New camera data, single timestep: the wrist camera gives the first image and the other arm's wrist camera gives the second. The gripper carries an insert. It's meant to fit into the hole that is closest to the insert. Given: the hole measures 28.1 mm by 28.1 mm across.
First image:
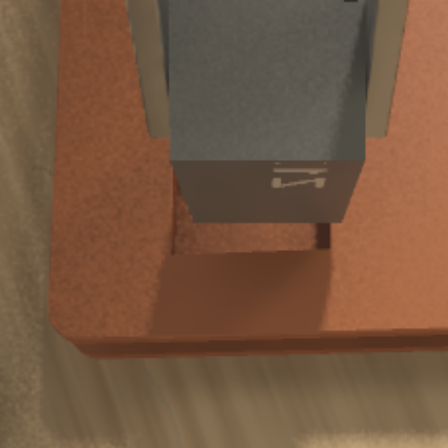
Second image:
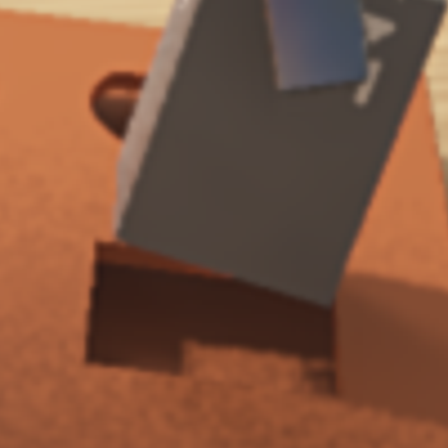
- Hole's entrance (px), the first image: [251, 175]
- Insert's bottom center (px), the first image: [267, 148]
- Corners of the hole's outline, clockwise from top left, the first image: [174, 106], [331, 97], [331, 248], [171, 254]
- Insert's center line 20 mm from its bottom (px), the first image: [267, 105]
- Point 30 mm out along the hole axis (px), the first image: [222, 78]
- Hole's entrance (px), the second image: [213, 315]
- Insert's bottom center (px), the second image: [220, 231]
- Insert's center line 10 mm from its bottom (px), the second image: [249, 152]
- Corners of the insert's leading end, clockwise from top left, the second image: [117, 161], [317, 224], [330, 307], [113, 239]
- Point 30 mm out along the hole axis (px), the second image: [251, 75]
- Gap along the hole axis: 9 mm
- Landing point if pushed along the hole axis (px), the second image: [209, 297]
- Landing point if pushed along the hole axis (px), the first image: [273, 172]

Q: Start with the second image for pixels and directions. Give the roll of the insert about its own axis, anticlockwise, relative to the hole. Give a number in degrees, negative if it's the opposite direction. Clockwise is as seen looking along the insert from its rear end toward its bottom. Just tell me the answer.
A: 0

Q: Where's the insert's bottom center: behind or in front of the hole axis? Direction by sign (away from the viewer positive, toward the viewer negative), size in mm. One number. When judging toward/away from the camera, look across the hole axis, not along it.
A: +4

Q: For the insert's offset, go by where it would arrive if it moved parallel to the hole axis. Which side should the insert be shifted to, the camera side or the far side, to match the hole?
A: The camera side, 4 mm.

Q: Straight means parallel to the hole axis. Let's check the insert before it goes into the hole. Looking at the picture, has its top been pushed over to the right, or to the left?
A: Right

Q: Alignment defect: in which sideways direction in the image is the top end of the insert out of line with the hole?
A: Right

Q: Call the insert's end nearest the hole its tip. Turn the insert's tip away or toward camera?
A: away

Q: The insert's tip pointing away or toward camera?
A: toward
